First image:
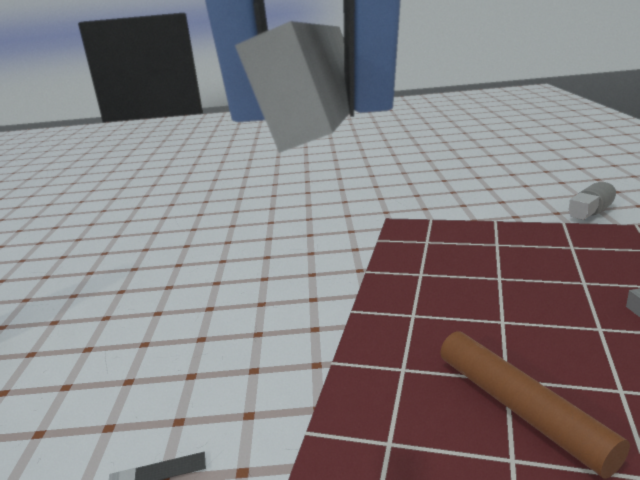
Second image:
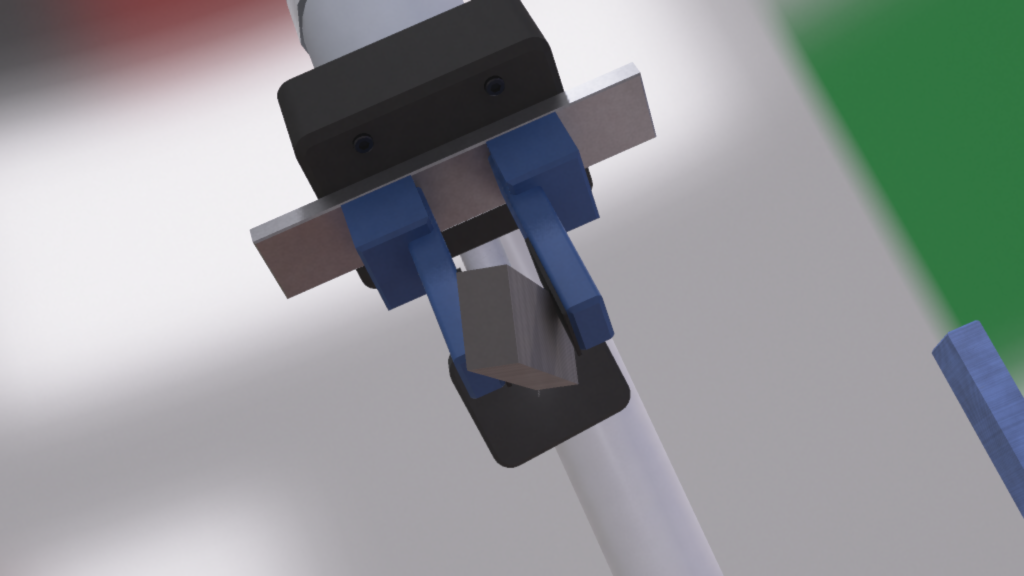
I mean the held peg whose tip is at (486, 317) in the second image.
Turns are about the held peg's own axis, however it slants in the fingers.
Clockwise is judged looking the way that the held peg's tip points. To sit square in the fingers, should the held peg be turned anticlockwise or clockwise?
clockwise
